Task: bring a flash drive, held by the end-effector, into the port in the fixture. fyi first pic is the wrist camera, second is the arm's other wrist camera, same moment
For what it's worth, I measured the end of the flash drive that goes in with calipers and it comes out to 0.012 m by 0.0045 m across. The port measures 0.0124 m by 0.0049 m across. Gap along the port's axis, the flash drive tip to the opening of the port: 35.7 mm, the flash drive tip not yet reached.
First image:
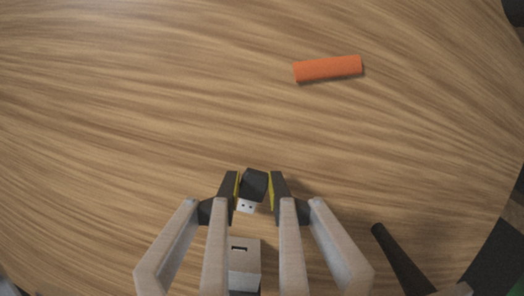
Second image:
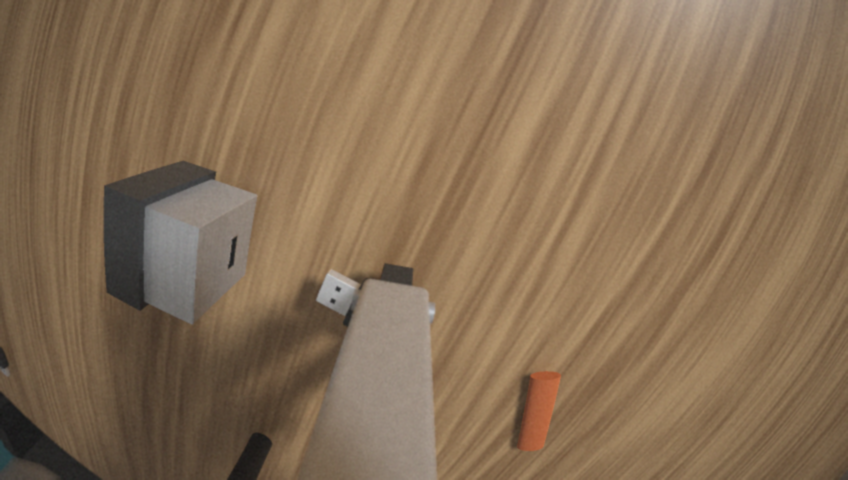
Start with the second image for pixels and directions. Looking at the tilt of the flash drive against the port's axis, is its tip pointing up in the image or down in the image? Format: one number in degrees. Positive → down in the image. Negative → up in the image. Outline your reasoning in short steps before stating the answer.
Tip at (323, 284)
10 mm back along its center line: (348, 298)
If it were straight, that would be at (350, 293)
The difference has a component of 4.5 px down in the image
At about 2.87 px/mm, that's 4.5 / 2.87 = 1.6 mm
Its back end leans asin(1.6 / 10) = 9° that way, so its tip points up in the image
Answer: -9
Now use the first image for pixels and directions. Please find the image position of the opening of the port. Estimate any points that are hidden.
(239, 248)
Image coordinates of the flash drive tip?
(244, 210)
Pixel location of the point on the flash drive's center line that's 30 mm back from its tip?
(257, 174)
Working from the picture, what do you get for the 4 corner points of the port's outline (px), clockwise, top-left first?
(231, 245), (247, 247), (247, 251), (231, 249)
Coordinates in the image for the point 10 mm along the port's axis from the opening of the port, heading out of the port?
(240, 239)
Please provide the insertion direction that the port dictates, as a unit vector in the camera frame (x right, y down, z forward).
[-0.15, 0.95, 0.28]
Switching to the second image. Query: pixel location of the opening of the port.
(232, 252)
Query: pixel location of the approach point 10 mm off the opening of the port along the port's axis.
(256, 261)
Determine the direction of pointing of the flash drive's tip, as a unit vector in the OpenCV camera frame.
[-0.89, -0.46, -0.03]
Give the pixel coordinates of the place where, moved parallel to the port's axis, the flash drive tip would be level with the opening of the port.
(233, 252)
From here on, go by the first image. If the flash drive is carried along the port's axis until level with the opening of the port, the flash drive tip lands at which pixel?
(239, 247)
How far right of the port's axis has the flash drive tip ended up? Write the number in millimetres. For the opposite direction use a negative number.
0.1
